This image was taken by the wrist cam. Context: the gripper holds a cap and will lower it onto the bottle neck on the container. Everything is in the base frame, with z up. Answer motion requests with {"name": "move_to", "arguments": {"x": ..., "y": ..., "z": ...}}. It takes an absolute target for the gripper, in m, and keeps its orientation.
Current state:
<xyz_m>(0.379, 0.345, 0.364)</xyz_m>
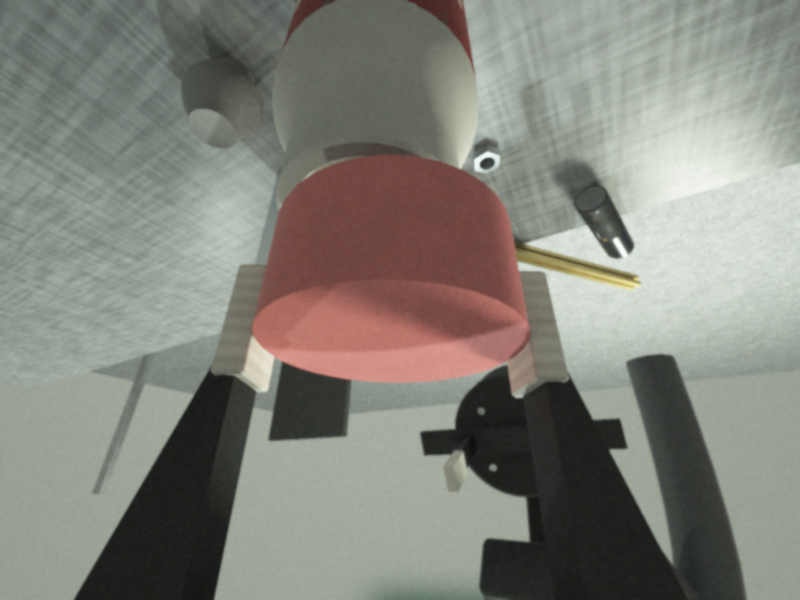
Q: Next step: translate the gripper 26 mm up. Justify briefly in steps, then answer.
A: Now at (0.379, 0.345, 0.364)
Move by (0.000, 0.000, 0.026)
x: 0.379 + 0.000 = 0.379
y: 0.345 + 0.000 = 0.345
z: 0.364 + 0.026 = 0.390
So: {"name": "move_to", "arguments": {"x": 0.379, "y": 0.345, "z": 0.390}}
